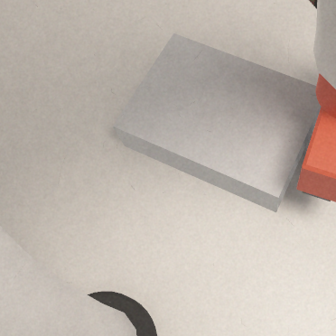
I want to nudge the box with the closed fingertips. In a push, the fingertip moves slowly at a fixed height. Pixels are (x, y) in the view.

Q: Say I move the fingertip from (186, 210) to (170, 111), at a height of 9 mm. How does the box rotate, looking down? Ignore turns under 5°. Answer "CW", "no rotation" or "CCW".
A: CW

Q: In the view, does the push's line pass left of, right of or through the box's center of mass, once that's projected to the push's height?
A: Left of it

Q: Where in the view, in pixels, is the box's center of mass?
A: (222, 118)

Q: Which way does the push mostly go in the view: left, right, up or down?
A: up
